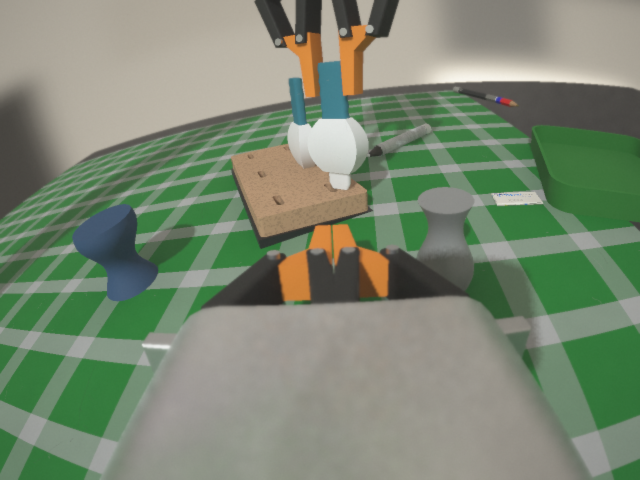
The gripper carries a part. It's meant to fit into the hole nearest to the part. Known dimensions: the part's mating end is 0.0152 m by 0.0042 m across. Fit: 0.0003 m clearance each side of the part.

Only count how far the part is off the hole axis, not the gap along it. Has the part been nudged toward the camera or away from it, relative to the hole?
Toward it
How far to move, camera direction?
3.3 mm away from the camera.
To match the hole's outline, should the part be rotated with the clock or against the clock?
with
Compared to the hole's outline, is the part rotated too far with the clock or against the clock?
against
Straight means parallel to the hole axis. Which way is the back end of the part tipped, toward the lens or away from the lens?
Away from the lens
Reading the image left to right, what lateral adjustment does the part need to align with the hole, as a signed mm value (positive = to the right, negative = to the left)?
-6.3 mm
